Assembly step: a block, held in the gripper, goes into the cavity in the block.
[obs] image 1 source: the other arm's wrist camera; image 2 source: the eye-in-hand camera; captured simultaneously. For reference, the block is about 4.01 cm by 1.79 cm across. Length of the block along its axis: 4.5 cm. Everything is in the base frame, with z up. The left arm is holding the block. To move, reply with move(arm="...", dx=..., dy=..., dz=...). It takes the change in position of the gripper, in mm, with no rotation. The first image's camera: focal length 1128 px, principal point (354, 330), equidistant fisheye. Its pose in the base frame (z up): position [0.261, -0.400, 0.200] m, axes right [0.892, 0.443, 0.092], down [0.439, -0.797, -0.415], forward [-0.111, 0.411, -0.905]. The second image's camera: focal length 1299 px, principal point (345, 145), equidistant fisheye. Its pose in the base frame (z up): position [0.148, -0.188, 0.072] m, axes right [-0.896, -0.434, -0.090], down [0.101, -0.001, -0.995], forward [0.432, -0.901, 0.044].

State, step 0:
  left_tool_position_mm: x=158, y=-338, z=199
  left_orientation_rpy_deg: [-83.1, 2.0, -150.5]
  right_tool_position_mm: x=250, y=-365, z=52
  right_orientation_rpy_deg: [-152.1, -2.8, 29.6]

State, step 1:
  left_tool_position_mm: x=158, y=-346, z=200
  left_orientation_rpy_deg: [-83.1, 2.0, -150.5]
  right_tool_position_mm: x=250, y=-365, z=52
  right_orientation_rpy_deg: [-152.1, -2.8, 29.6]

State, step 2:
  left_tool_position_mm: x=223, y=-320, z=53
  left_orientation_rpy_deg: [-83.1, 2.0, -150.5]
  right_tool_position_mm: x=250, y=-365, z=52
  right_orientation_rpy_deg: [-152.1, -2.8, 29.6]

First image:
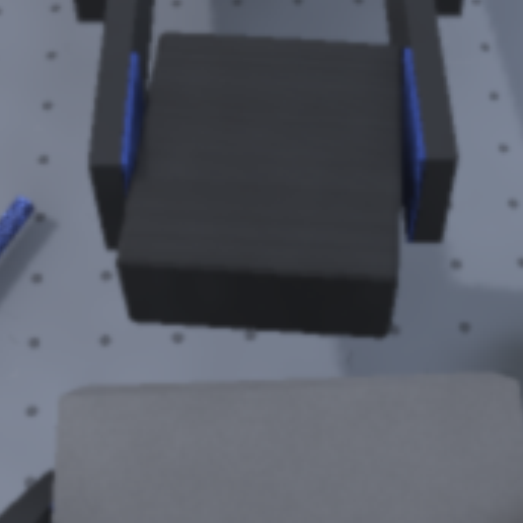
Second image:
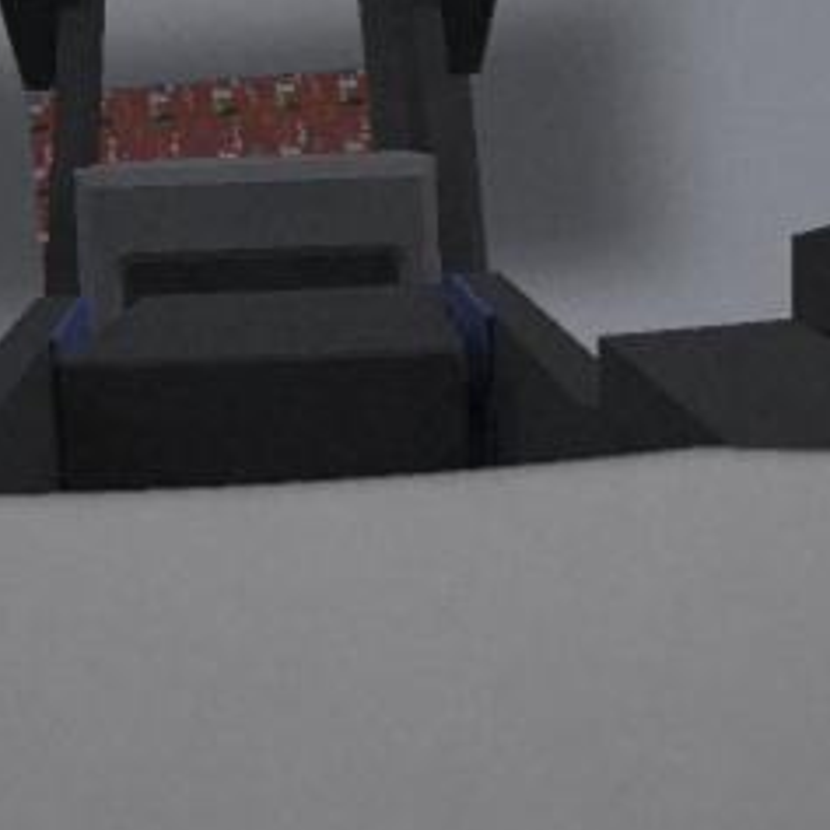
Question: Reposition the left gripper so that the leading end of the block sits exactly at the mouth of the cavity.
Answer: move(arm="left", dx=15, dy=-18, dz=3)

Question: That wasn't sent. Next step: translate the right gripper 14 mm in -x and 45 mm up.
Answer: move(arm="right", dx=-14, dy=0, dz=45)
